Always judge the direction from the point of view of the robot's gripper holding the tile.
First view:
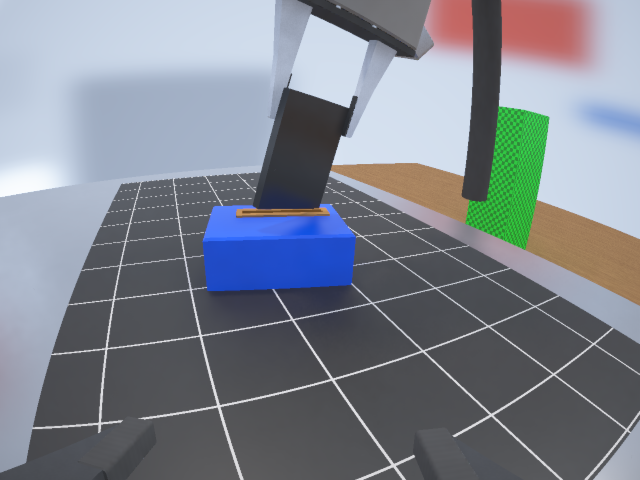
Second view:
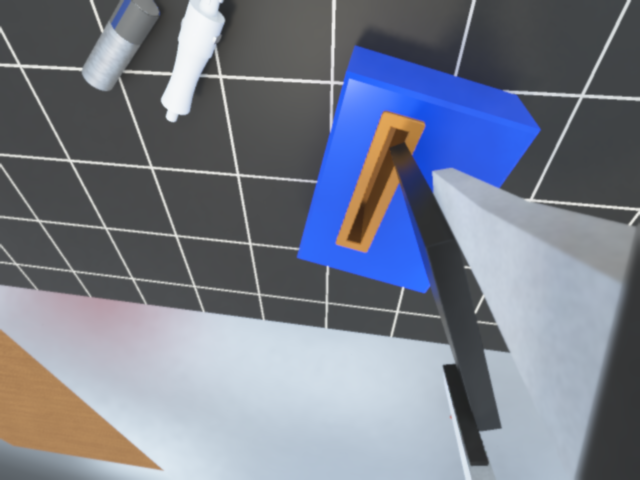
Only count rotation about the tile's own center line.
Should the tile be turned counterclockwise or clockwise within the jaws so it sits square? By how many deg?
clockwise, 10°
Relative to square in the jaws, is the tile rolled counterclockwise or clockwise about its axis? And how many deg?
counterclockwise, 10°
